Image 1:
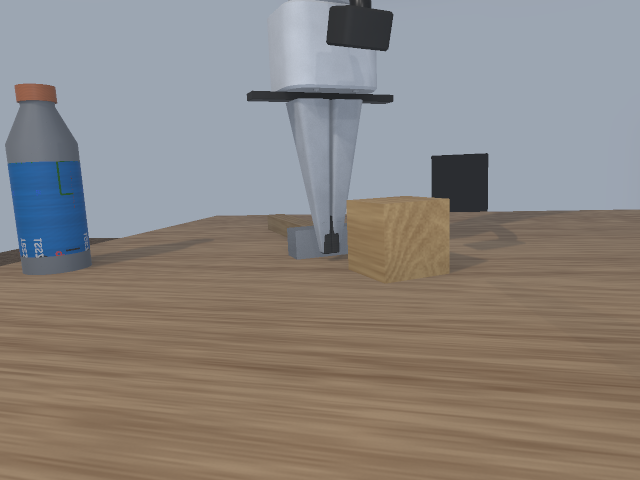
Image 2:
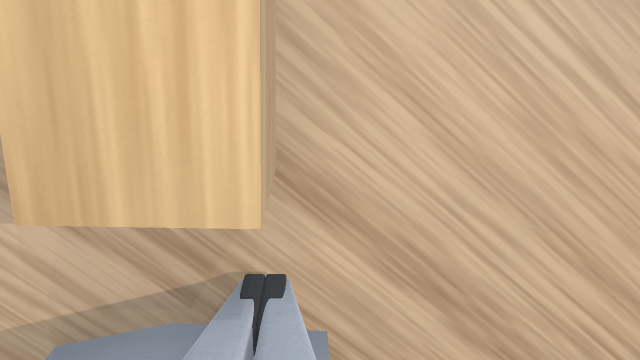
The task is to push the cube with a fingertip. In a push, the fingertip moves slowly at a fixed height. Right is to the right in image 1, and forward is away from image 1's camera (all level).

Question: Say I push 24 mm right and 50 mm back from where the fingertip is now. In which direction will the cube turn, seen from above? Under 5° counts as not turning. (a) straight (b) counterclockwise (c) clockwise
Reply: b
